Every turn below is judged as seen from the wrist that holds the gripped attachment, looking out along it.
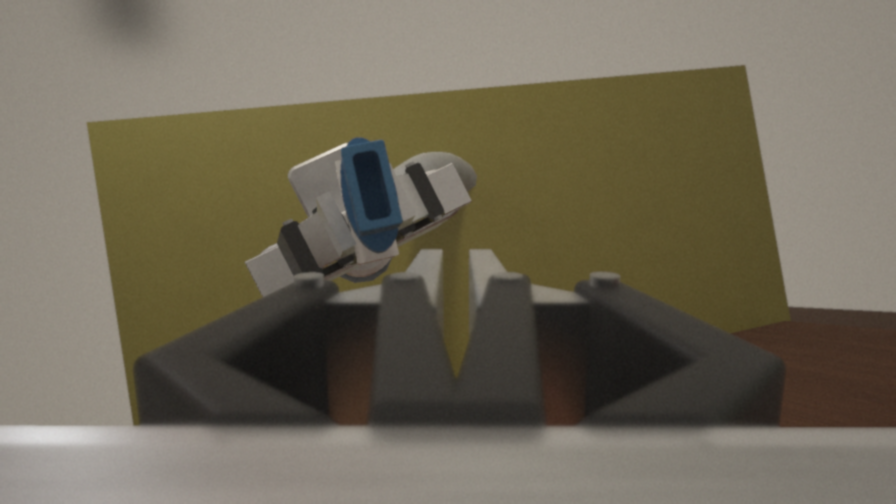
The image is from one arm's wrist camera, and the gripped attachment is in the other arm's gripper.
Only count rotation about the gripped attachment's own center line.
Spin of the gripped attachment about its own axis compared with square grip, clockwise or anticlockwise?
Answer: anticlockwise
